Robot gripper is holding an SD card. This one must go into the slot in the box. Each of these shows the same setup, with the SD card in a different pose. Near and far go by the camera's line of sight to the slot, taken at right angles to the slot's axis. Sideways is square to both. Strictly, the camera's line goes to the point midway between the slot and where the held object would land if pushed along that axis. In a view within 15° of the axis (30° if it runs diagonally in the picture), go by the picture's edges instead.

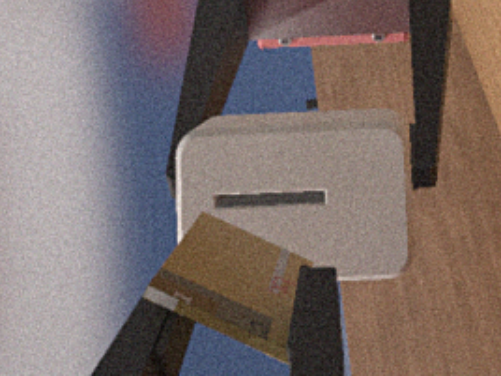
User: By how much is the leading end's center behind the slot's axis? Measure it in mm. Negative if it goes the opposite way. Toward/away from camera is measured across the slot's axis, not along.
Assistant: 0.9
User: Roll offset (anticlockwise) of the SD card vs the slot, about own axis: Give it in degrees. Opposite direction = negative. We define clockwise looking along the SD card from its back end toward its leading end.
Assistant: -27
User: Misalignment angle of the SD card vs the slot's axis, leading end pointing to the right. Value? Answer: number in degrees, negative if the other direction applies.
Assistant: -3
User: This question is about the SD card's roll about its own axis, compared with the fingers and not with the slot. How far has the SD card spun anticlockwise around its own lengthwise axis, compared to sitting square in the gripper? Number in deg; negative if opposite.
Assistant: -27
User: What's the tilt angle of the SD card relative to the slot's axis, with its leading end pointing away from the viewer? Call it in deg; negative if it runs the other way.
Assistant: 2
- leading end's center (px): [256, 241]
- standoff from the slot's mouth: 19.1 mm

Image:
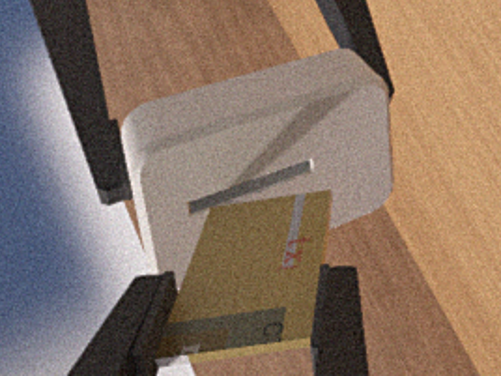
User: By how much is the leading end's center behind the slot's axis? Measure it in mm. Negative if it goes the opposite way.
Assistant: 1.1
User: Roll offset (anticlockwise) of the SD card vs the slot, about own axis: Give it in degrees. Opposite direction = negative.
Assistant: 7
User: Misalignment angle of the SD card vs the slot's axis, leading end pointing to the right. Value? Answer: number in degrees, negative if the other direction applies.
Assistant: 27
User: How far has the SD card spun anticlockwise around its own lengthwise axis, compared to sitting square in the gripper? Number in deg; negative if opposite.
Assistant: 7
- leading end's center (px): [271, 201]
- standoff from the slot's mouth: 5.6 mm

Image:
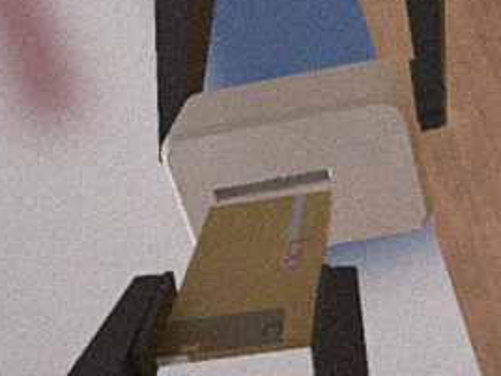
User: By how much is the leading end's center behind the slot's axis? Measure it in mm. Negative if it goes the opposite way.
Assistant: -4.4
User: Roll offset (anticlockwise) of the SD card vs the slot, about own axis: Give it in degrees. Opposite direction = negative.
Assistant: -3
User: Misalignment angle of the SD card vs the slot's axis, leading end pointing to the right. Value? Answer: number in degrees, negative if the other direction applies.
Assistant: 0
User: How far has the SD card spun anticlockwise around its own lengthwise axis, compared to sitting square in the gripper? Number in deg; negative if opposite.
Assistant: 7
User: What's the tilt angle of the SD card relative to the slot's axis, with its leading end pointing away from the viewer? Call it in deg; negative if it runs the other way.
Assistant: 0
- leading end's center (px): [271, 202]
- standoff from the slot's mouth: 9.8 mm

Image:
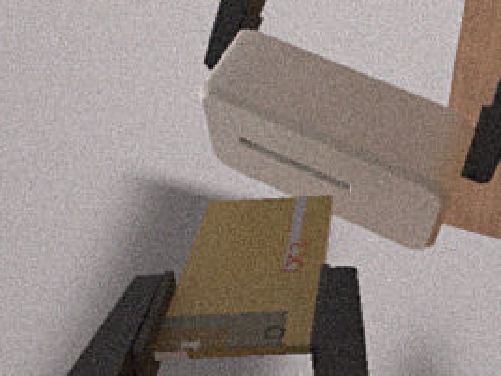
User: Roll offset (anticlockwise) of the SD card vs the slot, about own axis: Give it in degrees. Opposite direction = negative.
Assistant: 14
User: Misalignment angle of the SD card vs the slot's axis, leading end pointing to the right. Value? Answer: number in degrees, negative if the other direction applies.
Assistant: -10
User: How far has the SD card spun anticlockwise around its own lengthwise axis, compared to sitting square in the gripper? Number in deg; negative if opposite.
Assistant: 0
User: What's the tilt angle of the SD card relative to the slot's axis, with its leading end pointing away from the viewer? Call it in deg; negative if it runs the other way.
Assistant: 33
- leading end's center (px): [271, 201]
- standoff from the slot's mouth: 8.5 mm

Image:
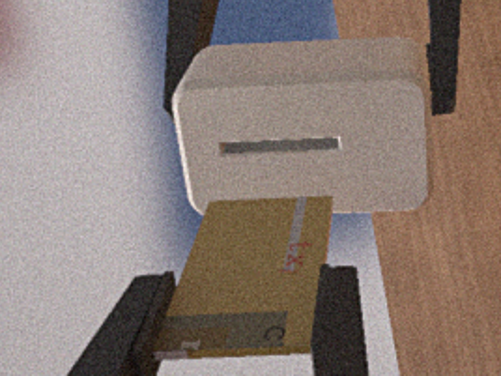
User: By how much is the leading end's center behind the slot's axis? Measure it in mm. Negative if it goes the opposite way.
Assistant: 4.2
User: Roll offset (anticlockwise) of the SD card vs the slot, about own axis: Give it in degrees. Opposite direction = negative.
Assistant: 0
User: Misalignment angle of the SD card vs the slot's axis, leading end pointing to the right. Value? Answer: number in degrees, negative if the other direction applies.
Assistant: 0
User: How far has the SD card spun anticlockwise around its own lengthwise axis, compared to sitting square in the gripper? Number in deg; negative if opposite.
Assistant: 0
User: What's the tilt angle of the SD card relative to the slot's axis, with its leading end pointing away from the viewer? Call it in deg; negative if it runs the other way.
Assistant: 0
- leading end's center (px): [271, 201]
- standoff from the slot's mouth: 11.3 mm

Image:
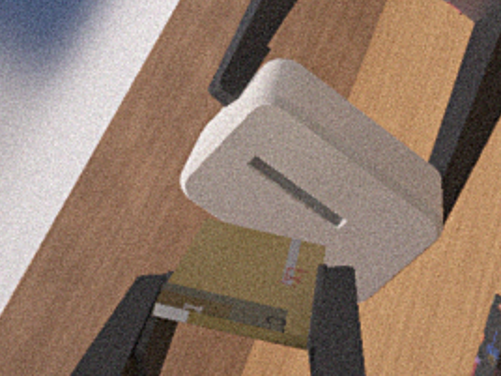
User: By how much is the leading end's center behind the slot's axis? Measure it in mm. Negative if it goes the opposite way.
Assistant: -0.6
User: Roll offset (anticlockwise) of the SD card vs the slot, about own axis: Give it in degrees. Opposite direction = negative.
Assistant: 27
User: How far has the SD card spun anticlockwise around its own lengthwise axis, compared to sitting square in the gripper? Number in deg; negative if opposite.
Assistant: -17
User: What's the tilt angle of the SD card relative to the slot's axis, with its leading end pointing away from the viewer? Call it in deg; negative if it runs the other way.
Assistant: 22
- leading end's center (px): [265, 236]
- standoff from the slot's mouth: 14.2 mm

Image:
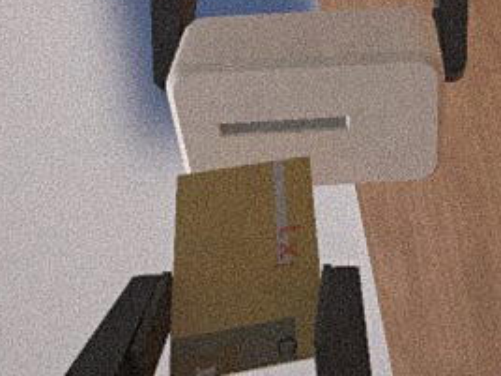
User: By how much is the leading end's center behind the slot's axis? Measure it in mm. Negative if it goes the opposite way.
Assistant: 1.8
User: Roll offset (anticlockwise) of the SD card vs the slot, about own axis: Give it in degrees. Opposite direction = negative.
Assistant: -2
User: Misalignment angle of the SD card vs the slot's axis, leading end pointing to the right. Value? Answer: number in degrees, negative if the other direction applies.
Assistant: -11
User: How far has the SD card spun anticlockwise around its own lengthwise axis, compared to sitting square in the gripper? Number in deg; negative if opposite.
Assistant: -6
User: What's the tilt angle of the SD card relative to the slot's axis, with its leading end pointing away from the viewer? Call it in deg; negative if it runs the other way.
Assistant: -19
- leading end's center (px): [244, 166]
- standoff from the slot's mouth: 9.2 mm

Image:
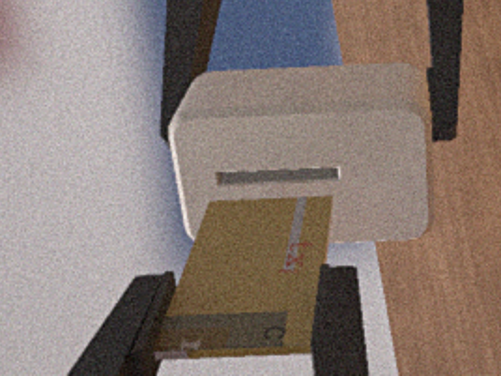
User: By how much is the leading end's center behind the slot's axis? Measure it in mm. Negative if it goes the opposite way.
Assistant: 0.0
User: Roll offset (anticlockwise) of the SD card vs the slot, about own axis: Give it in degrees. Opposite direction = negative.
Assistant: 0
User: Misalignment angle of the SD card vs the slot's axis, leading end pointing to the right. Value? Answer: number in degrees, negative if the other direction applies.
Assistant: 0
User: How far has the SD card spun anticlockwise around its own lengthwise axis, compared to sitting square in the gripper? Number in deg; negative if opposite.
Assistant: 0
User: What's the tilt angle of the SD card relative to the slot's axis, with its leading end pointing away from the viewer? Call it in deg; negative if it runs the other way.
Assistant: 0
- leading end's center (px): [271, 201]
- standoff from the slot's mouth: 7.4 mm
